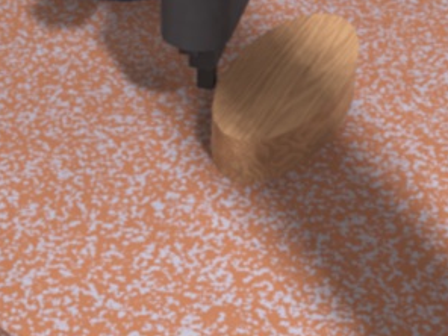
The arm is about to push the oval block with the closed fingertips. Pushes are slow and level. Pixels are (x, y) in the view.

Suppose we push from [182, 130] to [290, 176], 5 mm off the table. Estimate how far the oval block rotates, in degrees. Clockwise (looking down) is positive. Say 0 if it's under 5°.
-37
